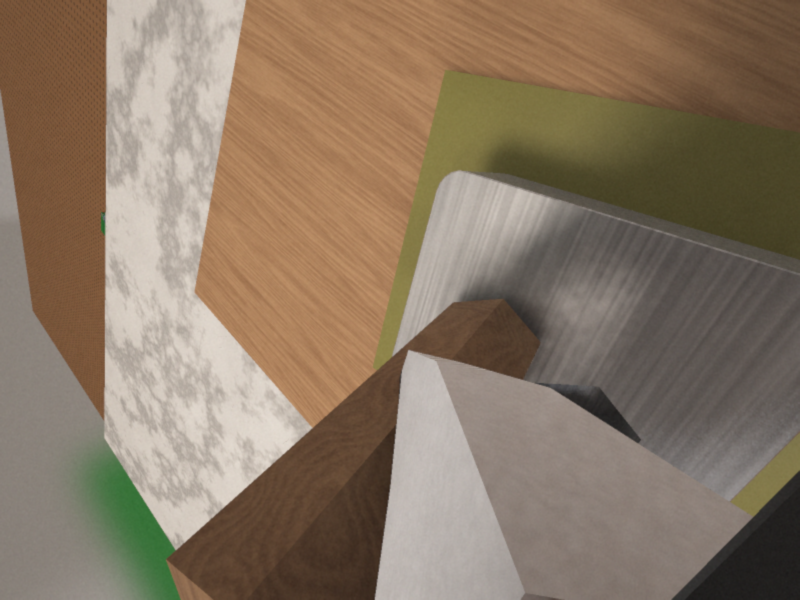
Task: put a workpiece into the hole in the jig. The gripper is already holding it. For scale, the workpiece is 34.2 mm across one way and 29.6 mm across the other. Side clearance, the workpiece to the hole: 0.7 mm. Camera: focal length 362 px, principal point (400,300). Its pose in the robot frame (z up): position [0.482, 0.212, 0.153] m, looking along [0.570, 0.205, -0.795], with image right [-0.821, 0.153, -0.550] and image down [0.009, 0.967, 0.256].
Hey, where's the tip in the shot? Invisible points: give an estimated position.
(486,342)

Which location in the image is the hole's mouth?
(571,430)

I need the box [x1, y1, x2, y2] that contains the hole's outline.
[516, 383, 637, 479]

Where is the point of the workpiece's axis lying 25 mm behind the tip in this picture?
(455,384)

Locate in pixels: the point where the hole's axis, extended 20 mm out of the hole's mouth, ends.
(559,471)

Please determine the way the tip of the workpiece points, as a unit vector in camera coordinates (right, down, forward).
[0.53, -0.37, 0.76]

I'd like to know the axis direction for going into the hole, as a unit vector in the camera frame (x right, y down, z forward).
[0.55, -0.26, 0.80]

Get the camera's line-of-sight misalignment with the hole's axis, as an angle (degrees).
34

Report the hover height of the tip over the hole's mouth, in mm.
2.0

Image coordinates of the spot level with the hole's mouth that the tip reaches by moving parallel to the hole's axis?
(489,340)

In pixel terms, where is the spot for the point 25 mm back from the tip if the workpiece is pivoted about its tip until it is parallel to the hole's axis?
(453,374)

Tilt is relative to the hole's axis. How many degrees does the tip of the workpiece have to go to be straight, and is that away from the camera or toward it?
6°, away from the camera

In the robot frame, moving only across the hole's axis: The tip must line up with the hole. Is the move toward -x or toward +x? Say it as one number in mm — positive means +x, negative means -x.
-23.6

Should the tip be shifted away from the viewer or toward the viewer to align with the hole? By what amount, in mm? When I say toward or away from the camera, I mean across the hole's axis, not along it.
12.7 mm away

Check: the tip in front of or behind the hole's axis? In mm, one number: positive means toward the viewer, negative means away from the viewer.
12.7

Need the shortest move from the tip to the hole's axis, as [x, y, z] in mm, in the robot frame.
[-23.6, 28.3, 0.0]

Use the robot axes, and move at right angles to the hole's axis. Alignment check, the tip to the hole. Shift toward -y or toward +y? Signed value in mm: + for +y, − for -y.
28.3

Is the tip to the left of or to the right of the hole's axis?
Left

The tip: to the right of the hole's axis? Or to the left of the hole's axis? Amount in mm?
34.6 mm left

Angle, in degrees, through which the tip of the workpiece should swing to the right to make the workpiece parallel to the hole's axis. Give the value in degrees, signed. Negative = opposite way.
3

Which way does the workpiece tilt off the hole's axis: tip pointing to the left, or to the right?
Left

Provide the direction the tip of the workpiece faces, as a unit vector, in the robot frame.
[-0.01, -0.12, -0.99]

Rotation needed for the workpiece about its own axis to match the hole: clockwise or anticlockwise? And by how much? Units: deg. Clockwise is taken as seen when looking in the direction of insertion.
0 degrees

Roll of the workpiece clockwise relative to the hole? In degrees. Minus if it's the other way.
0
